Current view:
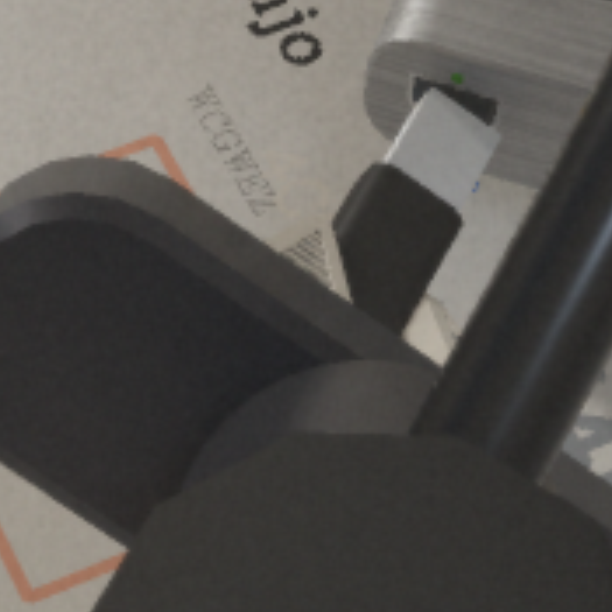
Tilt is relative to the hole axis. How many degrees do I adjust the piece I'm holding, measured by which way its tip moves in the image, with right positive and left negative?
-7°
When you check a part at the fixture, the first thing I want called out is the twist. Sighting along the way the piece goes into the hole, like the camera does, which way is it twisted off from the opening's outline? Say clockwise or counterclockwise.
clockwise
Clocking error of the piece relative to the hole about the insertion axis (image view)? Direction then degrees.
CW 22 deg
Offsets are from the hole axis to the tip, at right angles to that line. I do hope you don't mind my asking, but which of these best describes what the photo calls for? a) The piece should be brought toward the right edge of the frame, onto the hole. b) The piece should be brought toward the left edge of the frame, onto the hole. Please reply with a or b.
b
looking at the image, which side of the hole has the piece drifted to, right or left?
right
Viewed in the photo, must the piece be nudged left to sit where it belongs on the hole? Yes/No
Yes
